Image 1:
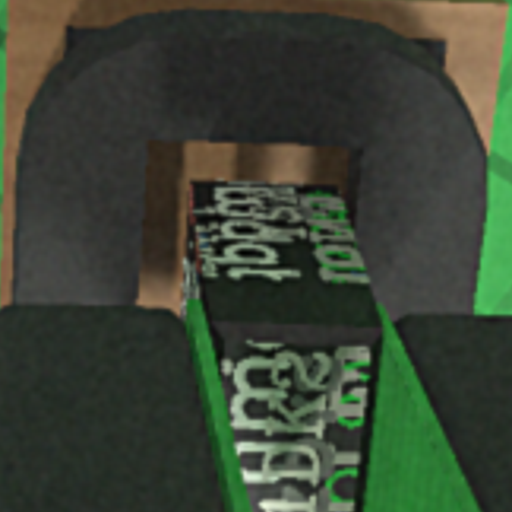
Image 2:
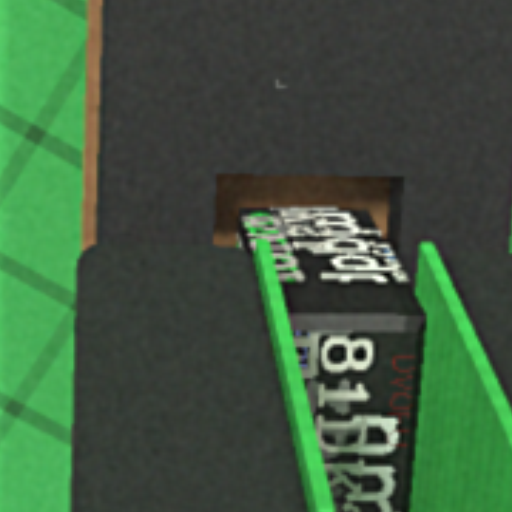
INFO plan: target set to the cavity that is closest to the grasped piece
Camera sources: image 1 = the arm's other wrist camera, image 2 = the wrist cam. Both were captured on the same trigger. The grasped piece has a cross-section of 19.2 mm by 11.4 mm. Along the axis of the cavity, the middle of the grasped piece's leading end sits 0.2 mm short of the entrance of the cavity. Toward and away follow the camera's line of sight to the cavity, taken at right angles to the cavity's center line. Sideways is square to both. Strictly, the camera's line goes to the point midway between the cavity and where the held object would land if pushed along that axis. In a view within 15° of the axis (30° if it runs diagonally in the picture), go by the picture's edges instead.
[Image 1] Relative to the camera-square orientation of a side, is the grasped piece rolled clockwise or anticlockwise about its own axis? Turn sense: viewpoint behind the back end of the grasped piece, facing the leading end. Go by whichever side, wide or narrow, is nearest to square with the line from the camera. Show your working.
Across its leading end, its midline runs from (193, 286) to (312, 291)
Square to the camera, that would run from (194, 300) to (311, 277)
So it's rolled about 15° clockwise
=> clockwise
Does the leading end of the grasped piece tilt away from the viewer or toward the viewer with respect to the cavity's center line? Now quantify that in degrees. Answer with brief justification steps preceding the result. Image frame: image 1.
If it were straight, the grasped piece would be seen about 27° from end-on
It's seen about 27° from end-on
Its back end leans 27 - 27 = 0°
=> 0°
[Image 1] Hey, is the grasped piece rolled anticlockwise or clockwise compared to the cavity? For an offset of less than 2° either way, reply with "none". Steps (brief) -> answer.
Across its leading end, its midline runs from (193, 286) to (312, 291)
Matched to the cavity, that would run from (193, 286) to (312, 291)
So it's rolled about 0°
=> none
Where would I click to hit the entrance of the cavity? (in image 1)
(243, 287)
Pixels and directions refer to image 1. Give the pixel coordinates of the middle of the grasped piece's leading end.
(252, 289)
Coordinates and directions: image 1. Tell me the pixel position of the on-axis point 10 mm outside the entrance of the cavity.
(255, 347)
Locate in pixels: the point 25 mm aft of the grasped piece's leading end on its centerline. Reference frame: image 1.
(286, 456)
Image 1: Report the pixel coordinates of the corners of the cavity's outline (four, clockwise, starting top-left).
(147, 140), (363, 147), (333, 425), (131, 418)
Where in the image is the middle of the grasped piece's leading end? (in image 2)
(295, 305)
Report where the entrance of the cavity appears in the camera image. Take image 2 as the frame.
(302, 304)
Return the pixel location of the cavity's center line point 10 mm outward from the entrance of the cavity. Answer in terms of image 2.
(319, 350)
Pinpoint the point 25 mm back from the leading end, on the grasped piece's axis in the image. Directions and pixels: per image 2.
(343, 435)
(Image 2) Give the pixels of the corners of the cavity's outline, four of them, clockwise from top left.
(216, 173), (404, 176), (384, 429), (204, 428)
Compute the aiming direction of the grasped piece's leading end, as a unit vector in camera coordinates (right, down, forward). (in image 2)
[-0.05, -0.27, 0.96]
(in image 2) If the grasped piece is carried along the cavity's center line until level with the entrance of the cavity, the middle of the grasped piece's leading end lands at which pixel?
(294, 304)
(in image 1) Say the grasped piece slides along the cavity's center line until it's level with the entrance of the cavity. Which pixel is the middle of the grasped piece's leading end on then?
(252, 287)
